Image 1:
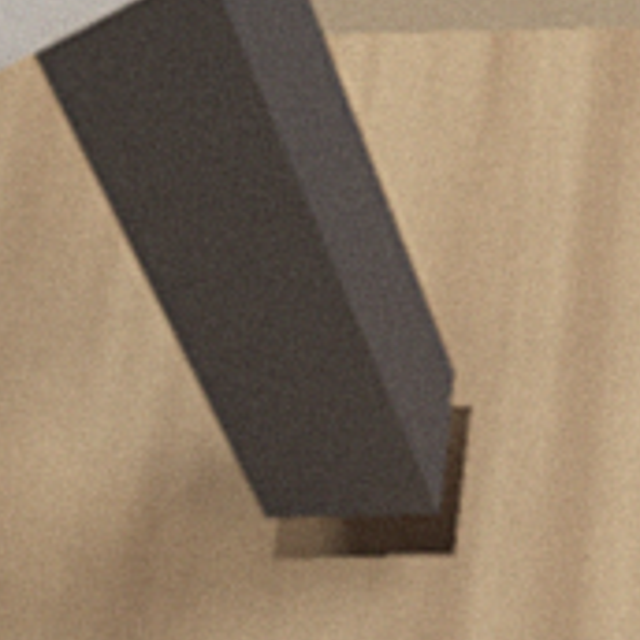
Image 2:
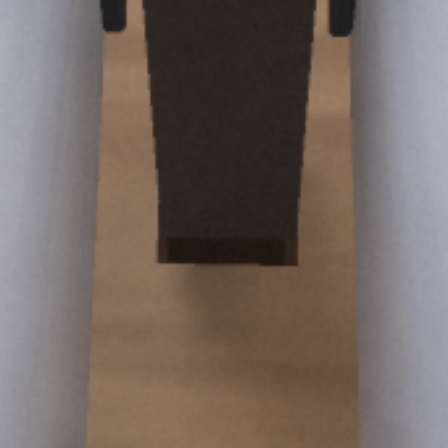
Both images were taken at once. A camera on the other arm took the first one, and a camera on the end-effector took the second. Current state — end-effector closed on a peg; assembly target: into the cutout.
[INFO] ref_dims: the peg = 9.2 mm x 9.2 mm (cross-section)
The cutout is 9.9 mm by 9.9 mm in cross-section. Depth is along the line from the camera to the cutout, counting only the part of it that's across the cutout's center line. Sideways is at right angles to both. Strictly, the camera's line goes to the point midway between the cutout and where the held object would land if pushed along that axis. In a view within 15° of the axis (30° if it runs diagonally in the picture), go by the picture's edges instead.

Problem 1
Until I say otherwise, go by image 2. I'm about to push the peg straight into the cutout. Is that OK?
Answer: Yes. It's lined up and straight, so slide it straight in.
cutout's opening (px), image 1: (373, 481)
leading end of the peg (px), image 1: (361, 444)
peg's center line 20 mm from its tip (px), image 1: (255, 204)
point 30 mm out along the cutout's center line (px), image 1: (219, 118)
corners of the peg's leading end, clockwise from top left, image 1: (286, 378), (455, 372), (438, 513), (264, 519)
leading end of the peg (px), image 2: (229, 170)
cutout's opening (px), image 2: (228, 193)
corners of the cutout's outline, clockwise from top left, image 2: (161, 124), (295, 126), (298, 266), (156, 263)
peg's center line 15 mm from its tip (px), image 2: (229, 81)
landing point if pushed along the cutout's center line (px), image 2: (228, 190)
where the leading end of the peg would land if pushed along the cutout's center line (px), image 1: (377, 482)
